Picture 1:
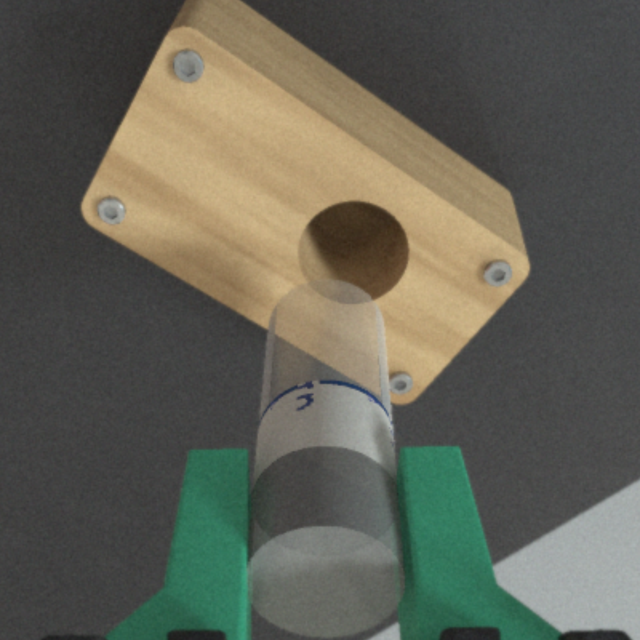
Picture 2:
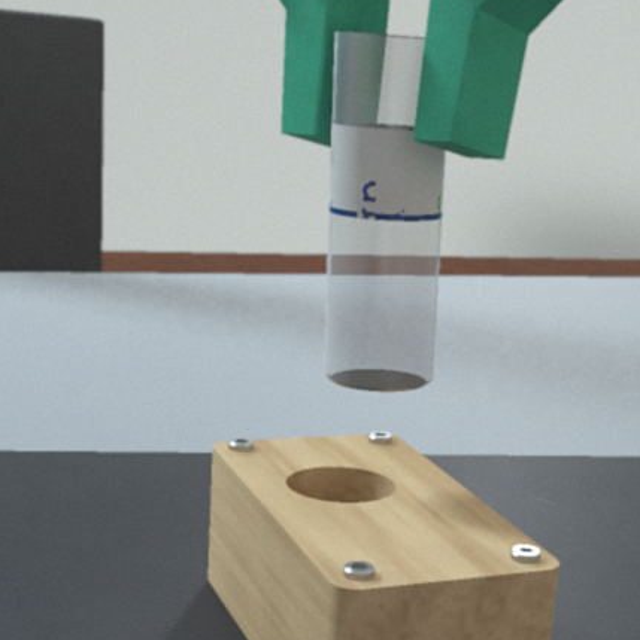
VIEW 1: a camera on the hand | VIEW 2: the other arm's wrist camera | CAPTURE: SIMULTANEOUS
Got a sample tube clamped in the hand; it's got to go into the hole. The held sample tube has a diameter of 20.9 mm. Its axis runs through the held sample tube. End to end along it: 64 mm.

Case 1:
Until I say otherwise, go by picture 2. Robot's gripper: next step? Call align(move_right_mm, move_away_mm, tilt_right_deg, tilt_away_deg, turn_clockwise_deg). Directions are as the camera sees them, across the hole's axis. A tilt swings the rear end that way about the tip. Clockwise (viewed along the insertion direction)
align(-5.8, -0.6, 2, -1, 0)
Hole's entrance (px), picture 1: (353, 254)
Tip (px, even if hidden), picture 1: (326, 329)
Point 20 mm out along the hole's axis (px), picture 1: (351, 306)
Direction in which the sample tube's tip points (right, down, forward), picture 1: [0.04, -0.67, 0.74]
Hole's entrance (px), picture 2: (341, 484)
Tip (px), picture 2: (378, 380)
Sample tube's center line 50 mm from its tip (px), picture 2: (390, 113)
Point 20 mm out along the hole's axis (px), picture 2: (347, 386)
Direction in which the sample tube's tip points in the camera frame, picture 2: [-0.07, 0.96, 0.27]
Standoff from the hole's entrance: 21 mm
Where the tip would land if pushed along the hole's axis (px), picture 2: (371, 484)
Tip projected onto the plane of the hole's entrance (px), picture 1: (330, 272)
